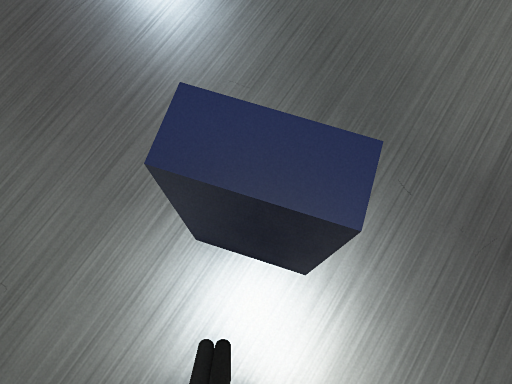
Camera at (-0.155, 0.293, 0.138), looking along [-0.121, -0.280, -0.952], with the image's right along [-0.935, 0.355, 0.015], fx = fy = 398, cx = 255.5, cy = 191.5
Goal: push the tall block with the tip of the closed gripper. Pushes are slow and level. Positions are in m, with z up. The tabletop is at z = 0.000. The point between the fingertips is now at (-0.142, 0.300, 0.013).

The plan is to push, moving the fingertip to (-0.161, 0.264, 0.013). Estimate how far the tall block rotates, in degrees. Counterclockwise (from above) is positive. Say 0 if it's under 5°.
-32

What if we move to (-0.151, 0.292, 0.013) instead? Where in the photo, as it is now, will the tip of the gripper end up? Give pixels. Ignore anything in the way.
(236, 319)
